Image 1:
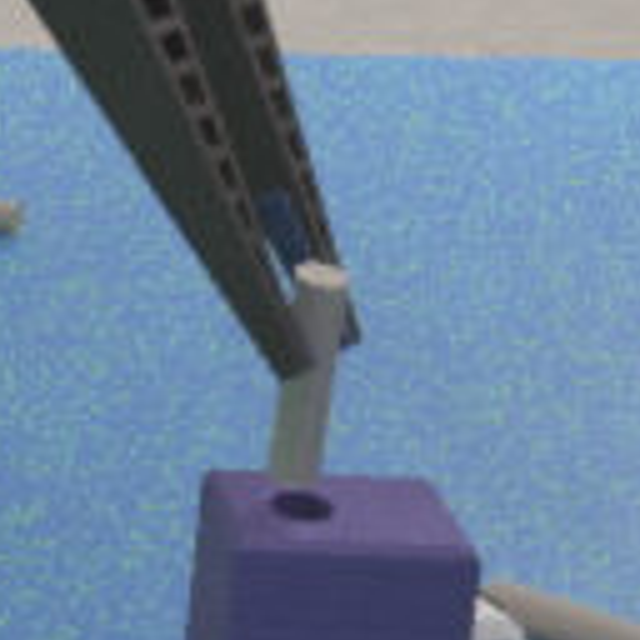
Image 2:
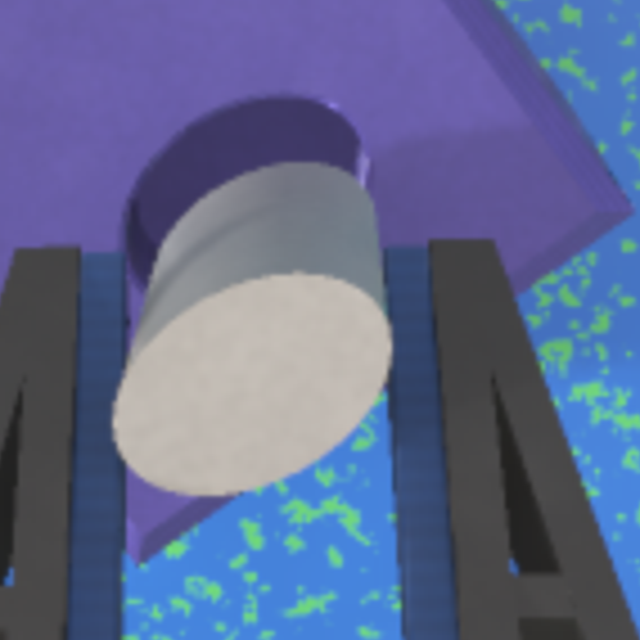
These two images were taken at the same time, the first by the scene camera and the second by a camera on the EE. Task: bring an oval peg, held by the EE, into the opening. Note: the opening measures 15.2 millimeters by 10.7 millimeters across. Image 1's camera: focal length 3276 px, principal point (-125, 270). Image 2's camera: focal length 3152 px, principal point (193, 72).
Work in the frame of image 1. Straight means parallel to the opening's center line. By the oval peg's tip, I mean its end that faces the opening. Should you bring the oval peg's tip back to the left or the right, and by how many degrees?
The right, 2°
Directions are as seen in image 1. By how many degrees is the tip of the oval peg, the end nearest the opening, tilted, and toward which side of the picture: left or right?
2° to the left
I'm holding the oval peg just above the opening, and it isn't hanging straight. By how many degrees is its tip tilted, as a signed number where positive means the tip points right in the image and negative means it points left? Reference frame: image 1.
-2°
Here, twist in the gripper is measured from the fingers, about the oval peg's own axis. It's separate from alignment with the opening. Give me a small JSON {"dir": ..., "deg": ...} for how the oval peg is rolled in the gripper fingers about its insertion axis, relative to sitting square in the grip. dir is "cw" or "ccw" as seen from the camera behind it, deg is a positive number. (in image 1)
{"dir": "ccw", "deg": 28}
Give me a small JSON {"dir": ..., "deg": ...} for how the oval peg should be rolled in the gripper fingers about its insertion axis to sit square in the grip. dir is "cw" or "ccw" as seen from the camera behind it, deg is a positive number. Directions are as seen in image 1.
{"dir": "cw", "deg": 28}
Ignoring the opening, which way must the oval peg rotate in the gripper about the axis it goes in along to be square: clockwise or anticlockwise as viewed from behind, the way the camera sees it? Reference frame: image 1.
clockwise
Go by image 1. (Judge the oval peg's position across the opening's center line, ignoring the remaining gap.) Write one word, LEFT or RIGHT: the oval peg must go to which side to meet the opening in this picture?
RIGHT
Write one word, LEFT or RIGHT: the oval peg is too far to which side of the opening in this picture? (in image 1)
LEFT
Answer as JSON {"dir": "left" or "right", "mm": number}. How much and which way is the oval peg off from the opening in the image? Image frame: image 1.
{"dir": "left", "mm": 1.9}
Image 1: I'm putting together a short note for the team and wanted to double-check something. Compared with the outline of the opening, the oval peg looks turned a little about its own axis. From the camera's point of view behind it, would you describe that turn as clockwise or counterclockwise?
Clockwise
